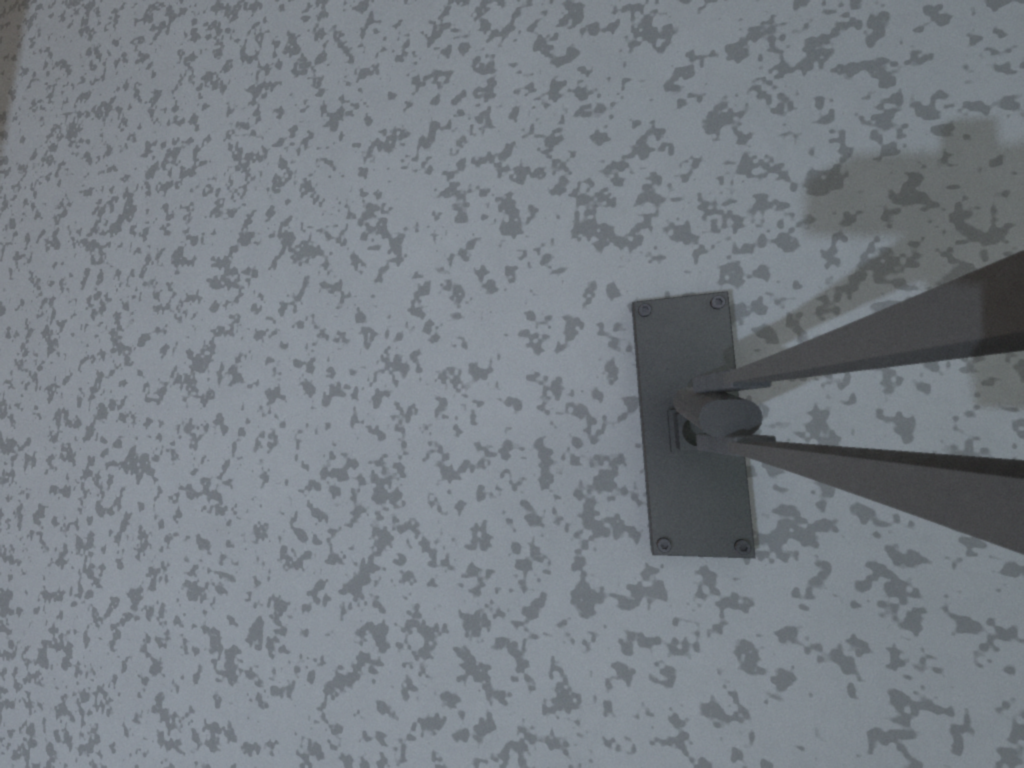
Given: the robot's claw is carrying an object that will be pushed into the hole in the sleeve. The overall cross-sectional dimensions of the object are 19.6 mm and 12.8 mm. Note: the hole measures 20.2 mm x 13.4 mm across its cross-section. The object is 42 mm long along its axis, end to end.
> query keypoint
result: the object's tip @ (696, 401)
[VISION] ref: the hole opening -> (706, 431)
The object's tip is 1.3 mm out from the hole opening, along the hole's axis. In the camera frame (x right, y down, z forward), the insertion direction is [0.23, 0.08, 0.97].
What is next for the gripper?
Tilt the object's rear end 9.9° up in the image, pivoting on its tip. Move the object 3.9 mm right and 13.2 mm down in the image. Then guide it straight in.
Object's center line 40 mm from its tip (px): (728, 417)
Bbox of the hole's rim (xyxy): [682, 415, 731, 446]
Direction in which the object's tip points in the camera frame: [0.21, -0.09, 0.97]
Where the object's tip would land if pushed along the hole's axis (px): (695, 401)
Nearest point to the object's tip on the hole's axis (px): (707, 431)
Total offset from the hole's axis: 13.7 mm
